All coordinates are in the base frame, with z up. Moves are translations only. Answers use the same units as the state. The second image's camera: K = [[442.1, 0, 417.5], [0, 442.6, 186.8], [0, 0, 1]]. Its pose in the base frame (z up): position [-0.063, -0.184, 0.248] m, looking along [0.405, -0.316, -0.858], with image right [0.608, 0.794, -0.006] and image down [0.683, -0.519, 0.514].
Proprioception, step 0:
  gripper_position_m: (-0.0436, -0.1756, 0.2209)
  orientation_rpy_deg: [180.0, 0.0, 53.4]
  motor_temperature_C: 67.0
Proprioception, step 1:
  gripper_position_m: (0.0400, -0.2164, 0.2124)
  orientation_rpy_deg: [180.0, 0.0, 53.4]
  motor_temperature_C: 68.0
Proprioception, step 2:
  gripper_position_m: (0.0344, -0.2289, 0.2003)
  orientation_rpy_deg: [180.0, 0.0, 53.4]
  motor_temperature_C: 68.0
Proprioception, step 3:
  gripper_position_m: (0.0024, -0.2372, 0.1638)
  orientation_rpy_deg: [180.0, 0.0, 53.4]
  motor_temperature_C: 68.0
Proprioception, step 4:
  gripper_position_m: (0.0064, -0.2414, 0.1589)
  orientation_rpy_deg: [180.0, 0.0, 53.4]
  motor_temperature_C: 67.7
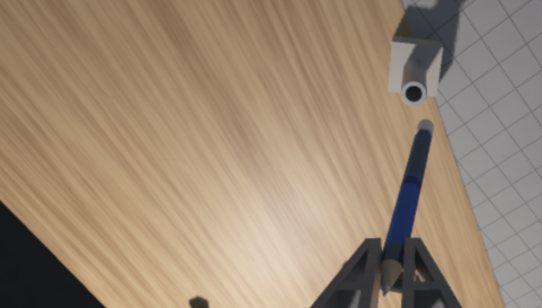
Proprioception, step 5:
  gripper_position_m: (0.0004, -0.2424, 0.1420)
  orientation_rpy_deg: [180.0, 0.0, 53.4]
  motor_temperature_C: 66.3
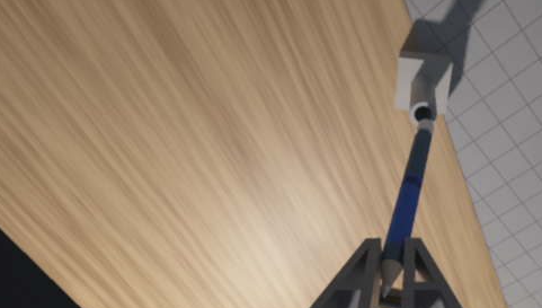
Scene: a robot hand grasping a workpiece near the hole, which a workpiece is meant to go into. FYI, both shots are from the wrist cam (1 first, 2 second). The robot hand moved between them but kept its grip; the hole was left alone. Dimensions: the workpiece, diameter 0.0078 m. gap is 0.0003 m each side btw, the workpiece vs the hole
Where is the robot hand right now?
(0.0004, -0.2424, 0.1420)

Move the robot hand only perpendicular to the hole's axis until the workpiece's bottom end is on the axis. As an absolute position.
(-0.0038, -0.2410, 0.1420)

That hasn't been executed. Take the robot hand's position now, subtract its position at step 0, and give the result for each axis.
(0.0440, -0.0668, -0.0789)

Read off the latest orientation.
[180.0, 0.0, 53.4]
